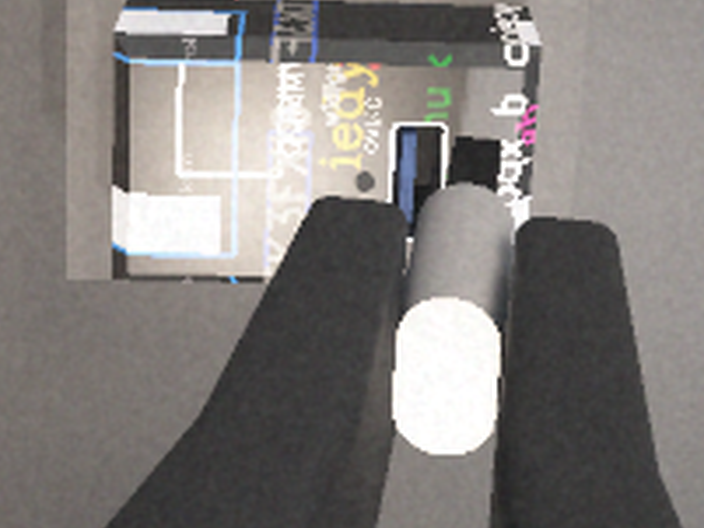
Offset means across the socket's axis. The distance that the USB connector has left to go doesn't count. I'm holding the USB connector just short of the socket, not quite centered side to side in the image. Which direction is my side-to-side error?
Rightward.
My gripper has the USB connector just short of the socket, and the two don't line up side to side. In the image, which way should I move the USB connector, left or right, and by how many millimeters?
Left, 5.4 mm
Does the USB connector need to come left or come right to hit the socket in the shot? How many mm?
Left, 5.4 mm
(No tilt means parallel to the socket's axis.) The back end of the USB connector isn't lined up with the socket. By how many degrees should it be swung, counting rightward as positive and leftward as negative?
+9°
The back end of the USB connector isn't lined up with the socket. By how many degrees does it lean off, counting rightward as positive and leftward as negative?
-9°
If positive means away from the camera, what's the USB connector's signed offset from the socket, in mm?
-2.4 mm
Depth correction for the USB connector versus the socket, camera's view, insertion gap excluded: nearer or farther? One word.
farther
